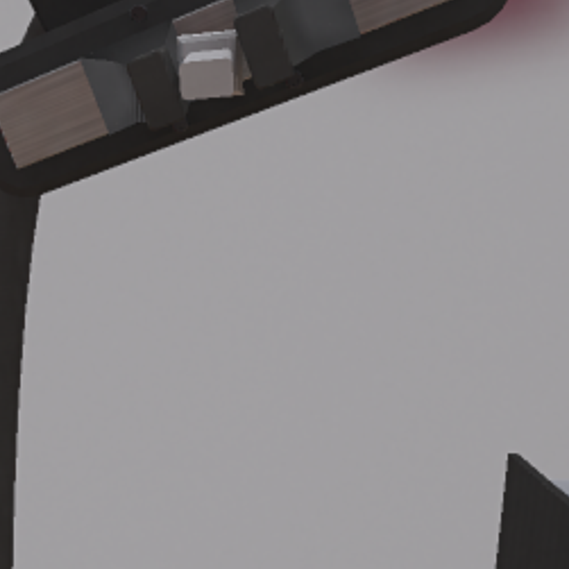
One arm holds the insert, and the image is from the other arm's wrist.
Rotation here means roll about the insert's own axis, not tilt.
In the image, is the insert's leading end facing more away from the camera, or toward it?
Toward
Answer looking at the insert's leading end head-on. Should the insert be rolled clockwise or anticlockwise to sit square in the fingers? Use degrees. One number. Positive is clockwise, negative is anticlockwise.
-16
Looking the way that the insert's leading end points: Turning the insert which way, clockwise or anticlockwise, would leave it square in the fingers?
Clockwise
